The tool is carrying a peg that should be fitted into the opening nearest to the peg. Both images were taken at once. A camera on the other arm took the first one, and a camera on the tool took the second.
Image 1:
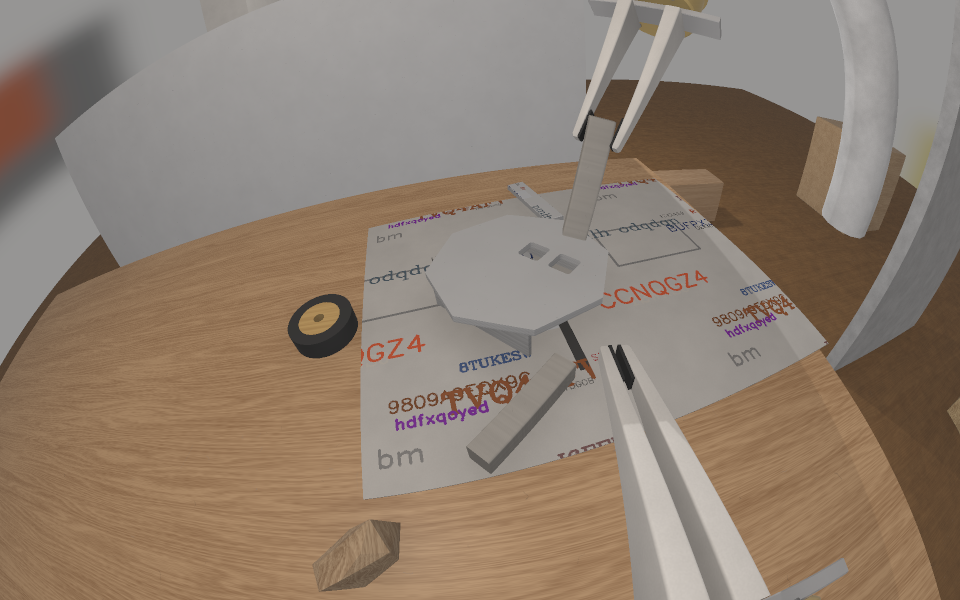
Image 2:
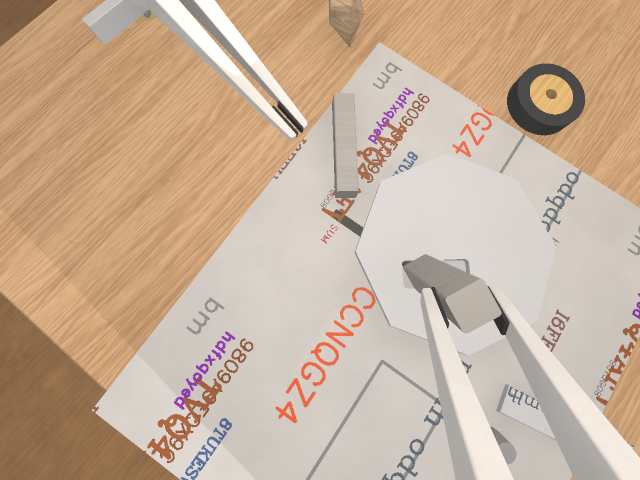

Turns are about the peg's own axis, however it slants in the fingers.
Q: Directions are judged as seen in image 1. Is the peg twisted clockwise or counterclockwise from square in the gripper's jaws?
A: Counterclockwise
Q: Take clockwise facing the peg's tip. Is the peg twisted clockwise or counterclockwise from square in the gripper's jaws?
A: Clockwise
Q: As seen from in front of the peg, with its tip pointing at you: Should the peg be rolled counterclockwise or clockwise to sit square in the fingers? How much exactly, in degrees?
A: Counterclockwise, 28.4 degrees
